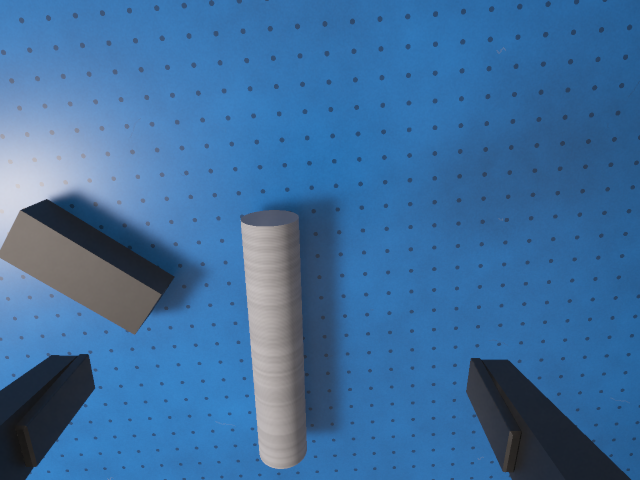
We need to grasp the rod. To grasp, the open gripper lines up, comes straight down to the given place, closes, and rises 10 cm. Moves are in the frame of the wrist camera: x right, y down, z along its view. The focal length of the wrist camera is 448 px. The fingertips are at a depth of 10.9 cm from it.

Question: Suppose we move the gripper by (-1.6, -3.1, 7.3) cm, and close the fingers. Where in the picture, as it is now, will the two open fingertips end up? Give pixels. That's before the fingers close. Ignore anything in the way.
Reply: (145, 242) and (369, 244)

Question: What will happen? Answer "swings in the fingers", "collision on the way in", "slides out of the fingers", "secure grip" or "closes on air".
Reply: secure grip
